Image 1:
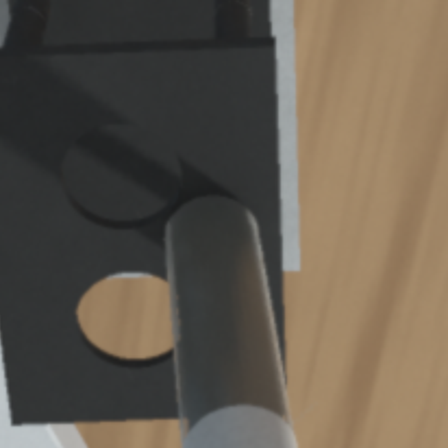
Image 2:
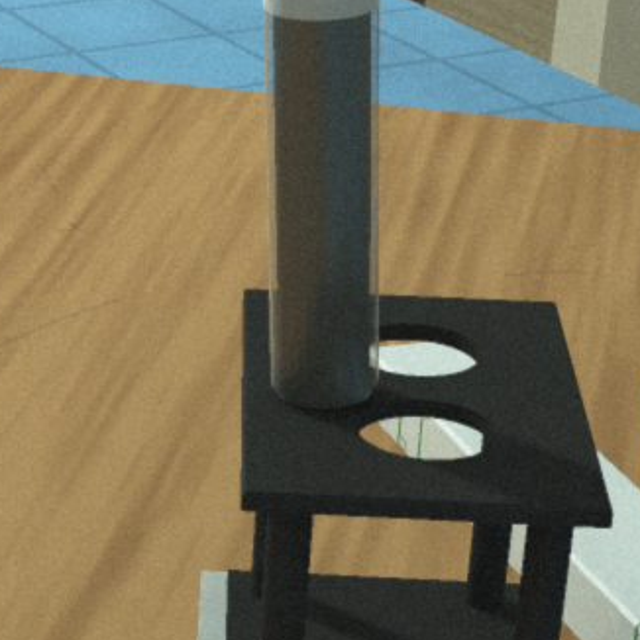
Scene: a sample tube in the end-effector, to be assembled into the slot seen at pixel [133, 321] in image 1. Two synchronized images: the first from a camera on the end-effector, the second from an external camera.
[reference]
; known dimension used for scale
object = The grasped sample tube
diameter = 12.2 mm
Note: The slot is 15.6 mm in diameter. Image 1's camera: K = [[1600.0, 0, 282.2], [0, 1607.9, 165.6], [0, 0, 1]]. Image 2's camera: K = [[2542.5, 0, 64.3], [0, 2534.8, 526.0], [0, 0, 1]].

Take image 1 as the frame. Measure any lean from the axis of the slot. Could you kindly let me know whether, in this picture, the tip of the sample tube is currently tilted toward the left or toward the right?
The tip is tilted toward the left.
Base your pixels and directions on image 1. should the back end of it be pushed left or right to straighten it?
left
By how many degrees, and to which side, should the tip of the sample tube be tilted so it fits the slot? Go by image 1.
4° to the right
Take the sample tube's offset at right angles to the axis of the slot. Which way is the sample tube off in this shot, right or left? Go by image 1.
It's off to the right.
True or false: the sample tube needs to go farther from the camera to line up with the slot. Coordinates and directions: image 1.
True
